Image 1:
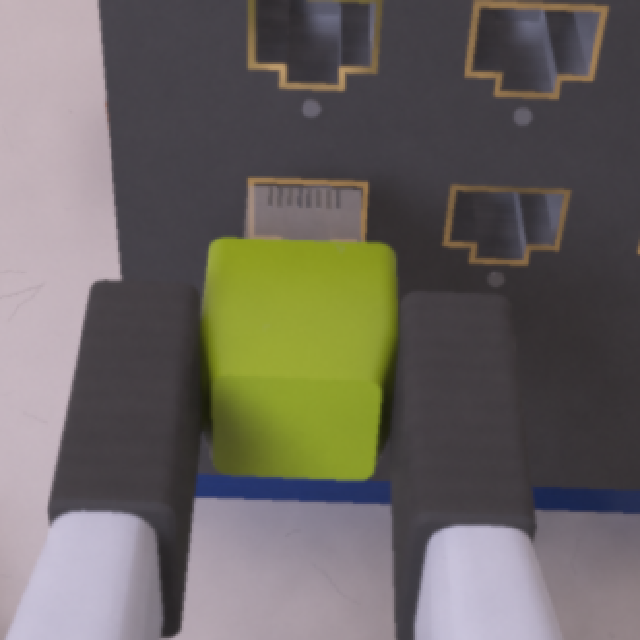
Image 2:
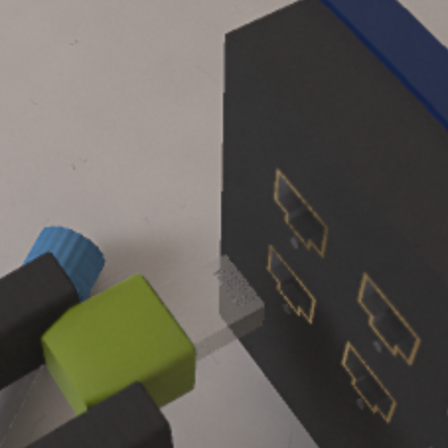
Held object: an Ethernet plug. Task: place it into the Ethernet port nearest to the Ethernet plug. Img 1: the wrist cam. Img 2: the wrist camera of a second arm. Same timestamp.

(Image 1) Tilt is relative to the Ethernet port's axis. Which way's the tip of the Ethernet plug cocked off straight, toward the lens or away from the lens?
Away
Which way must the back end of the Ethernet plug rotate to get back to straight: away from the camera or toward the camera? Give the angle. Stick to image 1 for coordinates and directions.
Away from the camera, 3°
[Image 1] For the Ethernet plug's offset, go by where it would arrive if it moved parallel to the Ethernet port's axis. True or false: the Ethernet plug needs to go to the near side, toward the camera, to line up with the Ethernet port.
False
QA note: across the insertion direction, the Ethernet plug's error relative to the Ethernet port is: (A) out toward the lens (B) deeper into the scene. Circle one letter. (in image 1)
A
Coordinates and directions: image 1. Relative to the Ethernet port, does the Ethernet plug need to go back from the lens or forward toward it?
Back from the lens, 6.7 mm.
